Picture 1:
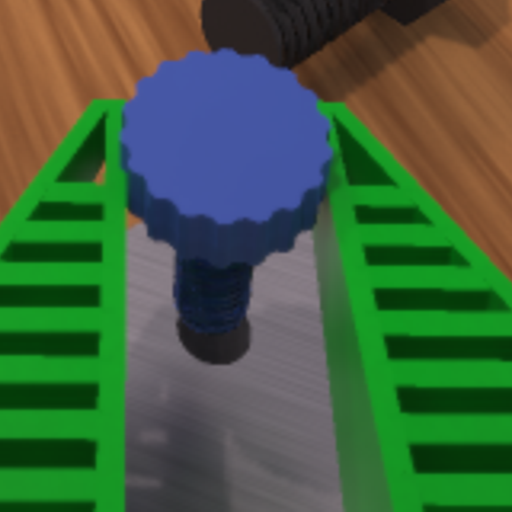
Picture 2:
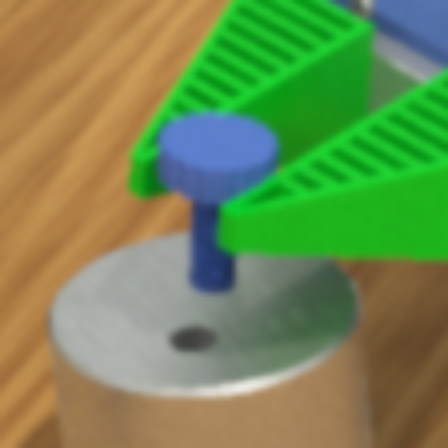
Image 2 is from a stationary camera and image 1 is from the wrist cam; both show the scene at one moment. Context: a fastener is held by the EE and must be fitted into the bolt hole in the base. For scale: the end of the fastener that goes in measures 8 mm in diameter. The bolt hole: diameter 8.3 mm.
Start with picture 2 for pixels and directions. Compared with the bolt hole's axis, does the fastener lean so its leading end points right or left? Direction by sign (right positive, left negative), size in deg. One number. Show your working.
Leading end at (212, 283)
20 mm back along its center line: (216, 177)
If it were straight, that would be at (201, 176)
The difference has a component of 15.5 px right
At about 6.21 px/mm, that's 15.5 / 6.21 = 2.5 mm
Its rear end leans asin(2.5 / 20) = 7° that way, so its leading end points left
Answer: -7
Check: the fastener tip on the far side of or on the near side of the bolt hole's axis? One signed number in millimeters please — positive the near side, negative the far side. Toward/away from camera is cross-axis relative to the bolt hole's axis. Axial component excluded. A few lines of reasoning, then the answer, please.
Picture 2: leading end at (212, 283), bolt hole at (193, 339)
Picture 1: leading end at (210, 299), bolt hole at (214, 329)
Let g be the gap along the axis, d the offset away from picture 2's camera, and s the offset to the right in picture 2
s ≈ 4.1 mm
In picture 2 it looks 8.8 mm out along the axis: 0.85 g + 0.52 d = 8.8
In picture 1 it looks -1.0 mm across the axis (right is positive): 0.91 d - 0.42 s = -1.0
Solving: g = 9.9 mm, d = 0.8 mm
Answer: -0.8
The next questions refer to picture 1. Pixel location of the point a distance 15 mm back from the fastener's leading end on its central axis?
(218, 209)
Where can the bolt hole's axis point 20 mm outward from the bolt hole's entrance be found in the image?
(242, 204)
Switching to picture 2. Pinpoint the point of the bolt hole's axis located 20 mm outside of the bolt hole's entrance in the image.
(181, 234)
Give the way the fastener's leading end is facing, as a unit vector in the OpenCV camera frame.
[-0.12, 0.77, 0.62]
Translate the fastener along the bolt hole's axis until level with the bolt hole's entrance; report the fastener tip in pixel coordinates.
(217, 334)
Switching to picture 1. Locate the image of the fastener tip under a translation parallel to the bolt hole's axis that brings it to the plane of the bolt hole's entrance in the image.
(197, 359)
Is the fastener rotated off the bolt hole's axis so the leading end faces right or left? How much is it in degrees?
Right, 4°
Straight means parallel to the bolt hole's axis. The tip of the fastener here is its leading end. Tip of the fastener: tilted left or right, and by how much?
Right by 4°
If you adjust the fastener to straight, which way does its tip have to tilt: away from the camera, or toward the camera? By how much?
Toward the camera, 6 degrees
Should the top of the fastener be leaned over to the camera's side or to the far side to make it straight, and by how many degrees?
To the far side, 6 degrees.
